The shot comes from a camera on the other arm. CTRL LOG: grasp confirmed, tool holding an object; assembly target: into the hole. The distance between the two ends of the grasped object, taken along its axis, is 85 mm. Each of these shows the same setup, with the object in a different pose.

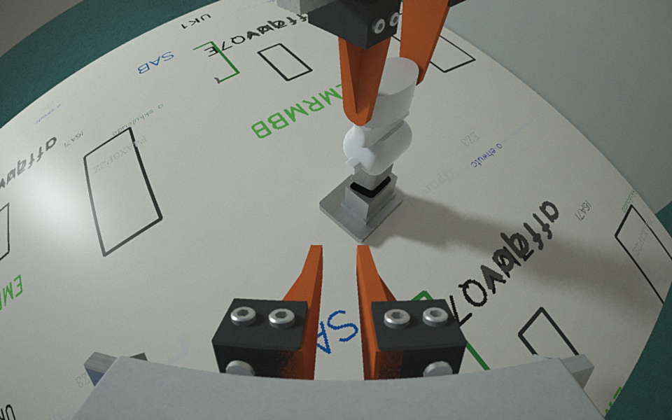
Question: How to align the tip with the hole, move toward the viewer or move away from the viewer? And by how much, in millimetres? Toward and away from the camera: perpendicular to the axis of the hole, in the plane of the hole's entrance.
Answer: 0.3 mm toward

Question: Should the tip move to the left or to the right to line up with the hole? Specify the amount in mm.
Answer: 0.5 mm right
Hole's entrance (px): x=372, y=181
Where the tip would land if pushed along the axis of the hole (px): x=371, y=181

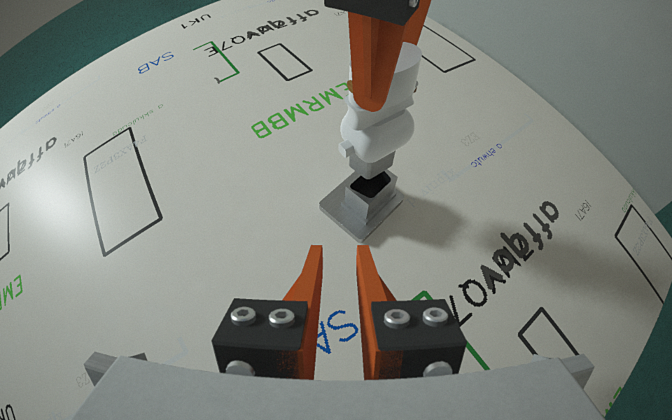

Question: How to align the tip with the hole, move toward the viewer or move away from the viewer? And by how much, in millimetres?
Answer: 1.1 mm toward

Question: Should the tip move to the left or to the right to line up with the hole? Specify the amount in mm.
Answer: 1.7 mm right
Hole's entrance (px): x=372, y=181
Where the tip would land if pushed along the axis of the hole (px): x=370, y=179

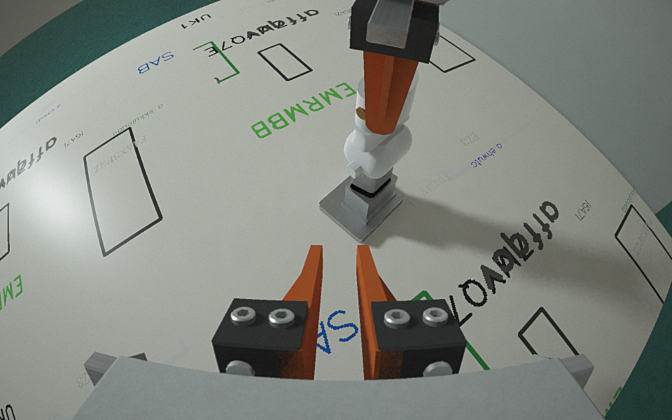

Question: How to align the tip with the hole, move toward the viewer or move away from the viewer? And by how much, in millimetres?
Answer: 0.2 mm toward

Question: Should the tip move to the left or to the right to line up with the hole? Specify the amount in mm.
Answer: 0.1 mm left
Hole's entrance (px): x=372, y=181
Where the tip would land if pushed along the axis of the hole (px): x=372, y=181

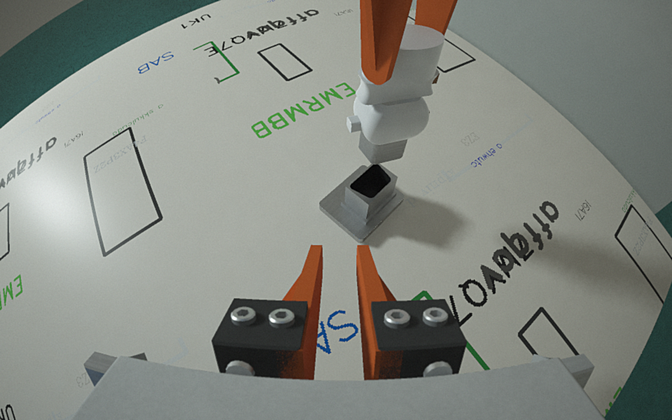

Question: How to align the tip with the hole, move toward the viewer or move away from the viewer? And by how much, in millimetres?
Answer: 5.0 mm toward

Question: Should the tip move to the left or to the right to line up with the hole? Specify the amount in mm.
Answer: 3.2 mm left
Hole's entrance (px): x=372, y=181
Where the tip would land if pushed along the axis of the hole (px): x=377, y=176

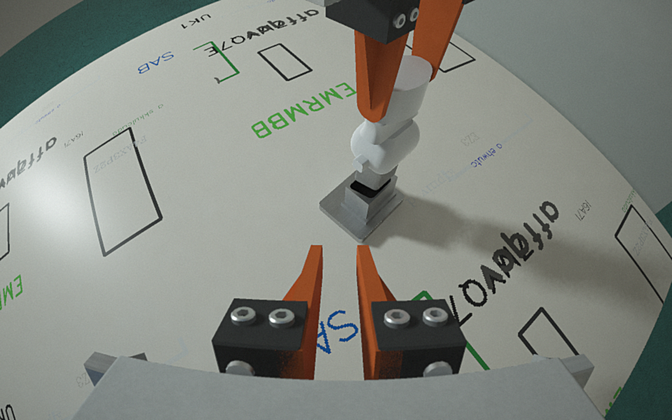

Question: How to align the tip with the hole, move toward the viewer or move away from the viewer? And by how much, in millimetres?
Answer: 0.9 mm away

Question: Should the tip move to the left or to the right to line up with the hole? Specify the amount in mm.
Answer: 2.1 mm left
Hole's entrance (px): x=372, y=181
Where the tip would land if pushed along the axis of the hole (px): x=374, y=183

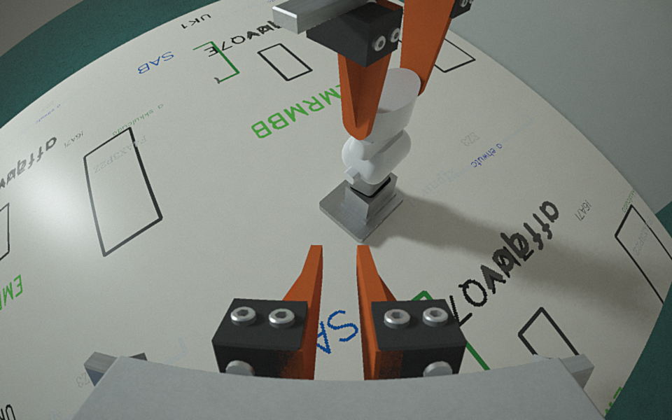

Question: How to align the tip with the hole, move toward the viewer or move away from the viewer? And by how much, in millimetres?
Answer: 2.5 mm away

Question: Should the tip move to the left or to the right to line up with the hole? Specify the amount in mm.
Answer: 1.5 mm right
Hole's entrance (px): x=372, y=181
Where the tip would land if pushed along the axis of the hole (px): x=369, y=184

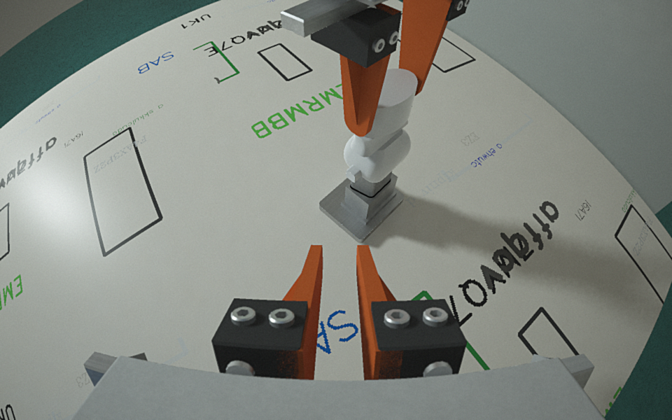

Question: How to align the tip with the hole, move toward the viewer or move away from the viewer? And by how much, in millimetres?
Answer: 0.0 mm

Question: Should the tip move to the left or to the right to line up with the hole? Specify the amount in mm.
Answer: 0.0 mm
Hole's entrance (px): x=372, y=181
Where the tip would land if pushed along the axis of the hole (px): x=372, y=181

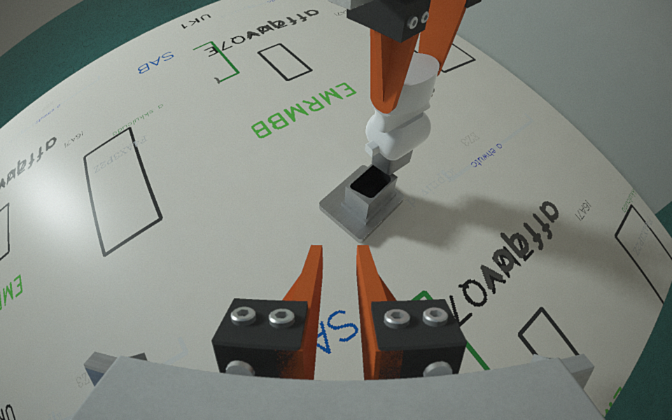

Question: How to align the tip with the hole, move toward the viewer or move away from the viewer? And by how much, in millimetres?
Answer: 20.0 mm toward

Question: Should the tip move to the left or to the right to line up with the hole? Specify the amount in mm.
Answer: 11.1 mm left
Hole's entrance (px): x=372, y=181
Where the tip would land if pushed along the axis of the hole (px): x=391, y=163
